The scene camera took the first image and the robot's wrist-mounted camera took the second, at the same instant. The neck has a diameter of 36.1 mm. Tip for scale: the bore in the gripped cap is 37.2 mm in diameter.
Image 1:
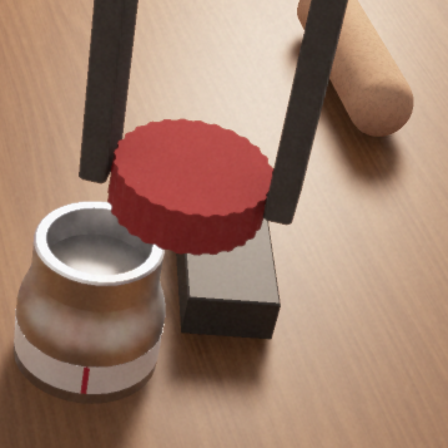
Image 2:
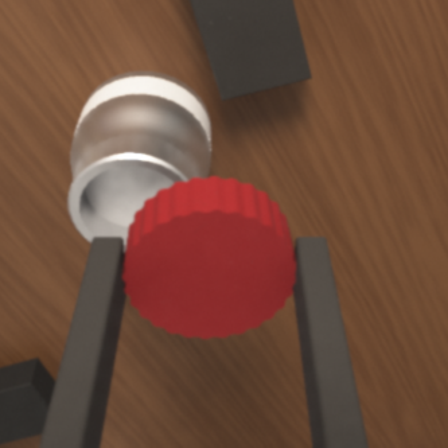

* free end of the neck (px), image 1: [99, 240]
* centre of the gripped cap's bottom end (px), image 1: [185, 204]
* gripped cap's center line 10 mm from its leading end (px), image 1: [192, 172]
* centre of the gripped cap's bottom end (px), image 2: [209, 242]
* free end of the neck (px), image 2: [133, 209]
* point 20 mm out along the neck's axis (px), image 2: [124, 261]
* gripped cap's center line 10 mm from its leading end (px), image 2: [210, 271]
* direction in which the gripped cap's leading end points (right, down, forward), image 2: [-0.05, -0.48, 0.88]
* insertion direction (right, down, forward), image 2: [-0.02, -0.48, 0.88]
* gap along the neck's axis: 16.2 mm
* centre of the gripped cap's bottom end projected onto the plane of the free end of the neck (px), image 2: [209, 201]
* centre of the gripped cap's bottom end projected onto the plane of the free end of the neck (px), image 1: [176, 253]

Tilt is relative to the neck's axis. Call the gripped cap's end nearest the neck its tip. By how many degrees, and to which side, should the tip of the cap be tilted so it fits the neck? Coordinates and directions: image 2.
2° to the right

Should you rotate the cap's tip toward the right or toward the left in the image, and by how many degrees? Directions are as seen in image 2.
Toward the right, 2°

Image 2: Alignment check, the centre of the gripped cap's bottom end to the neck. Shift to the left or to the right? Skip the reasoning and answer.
left

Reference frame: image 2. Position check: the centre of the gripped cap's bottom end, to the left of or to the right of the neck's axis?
right

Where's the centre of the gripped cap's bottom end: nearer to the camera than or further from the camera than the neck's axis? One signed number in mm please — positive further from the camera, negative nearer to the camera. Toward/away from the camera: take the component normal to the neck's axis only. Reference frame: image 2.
-4.7

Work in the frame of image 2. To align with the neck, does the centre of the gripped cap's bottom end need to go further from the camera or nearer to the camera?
further
